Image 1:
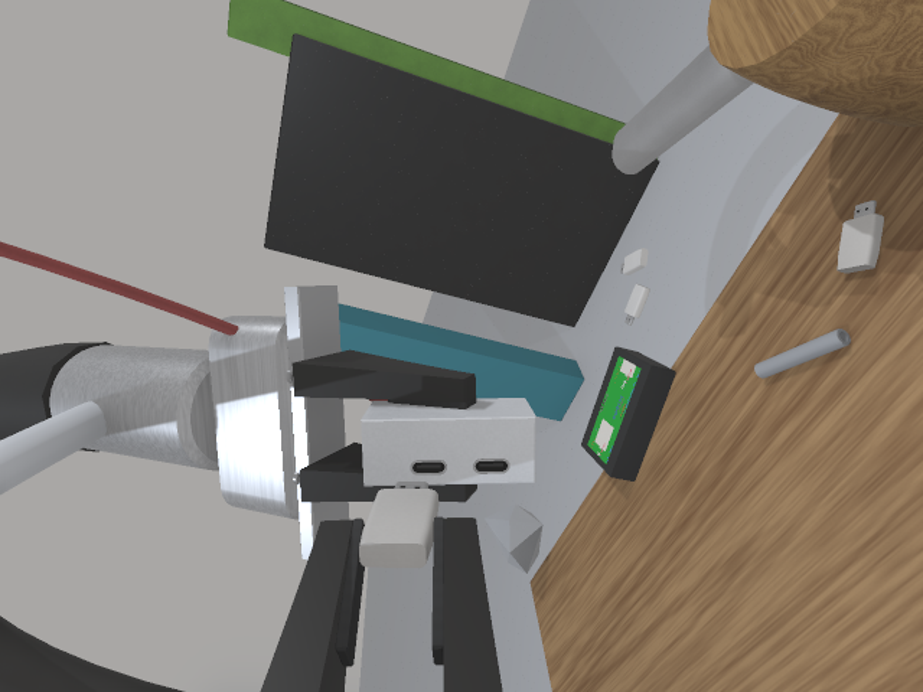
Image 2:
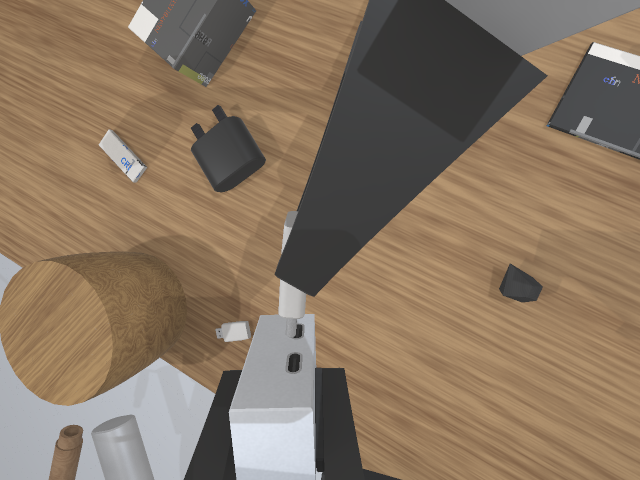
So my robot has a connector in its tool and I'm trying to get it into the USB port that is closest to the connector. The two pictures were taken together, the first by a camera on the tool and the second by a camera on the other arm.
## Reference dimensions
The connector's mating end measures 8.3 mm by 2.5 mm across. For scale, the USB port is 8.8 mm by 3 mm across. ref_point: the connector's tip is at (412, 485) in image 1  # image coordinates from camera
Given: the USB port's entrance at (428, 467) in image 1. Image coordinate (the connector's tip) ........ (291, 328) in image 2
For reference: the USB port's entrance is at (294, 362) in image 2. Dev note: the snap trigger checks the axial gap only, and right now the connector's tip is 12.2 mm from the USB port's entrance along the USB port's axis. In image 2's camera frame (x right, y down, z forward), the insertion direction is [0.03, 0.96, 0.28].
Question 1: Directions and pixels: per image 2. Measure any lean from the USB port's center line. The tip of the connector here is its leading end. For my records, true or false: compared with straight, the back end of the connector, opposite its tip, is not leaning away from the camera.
True
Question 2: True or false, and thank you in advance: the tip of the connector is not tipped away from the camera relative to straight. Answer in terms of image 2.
False
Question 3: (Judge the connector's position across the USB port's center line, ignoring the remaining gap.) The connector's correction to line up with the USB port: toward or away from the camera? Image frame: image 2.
Away
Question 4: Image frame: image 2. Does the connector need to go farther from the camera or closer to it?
Farther from the camera, by 3.6 mm.
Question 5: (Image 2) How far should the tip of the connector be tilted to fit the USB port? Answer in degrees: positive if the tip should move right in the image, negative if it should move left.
+5.9°
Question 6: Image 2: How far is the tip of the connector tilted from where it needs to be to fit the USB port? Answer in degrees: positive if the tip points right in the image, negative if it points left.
-5.9°
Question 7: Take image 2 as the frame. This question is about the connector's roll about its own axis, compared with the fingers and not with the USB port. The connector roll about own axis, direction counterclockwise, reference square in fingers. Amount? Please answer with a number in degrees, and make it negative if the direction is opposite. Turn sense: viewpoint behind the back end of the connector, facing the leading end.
0.4
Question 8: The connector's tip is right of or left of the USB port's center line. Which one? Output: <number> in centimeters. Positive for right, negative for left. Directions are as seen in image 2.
-0.03
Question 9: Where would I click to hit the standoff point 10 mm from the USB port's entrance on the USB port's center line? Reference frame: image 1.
(427, 481)
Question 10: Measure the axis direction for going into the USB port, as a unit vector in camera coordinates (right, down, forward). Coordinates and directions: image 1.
[0.00, -0.15, 0.99]
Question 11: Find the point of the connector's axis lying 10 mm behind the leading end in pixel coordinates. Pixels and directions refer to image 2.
(293, 293)
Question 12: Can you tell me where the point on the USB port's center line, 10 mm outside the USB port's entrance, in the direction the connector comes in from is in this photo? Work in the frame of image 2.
(292, 329)
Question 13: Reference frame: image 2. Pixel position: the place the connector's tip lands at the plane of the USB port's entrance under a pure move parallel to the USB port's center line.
(293, 370)
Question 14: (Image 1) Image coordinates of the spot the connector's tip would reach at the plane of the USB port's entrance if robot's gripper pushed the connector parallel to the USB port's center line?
(415, 468)
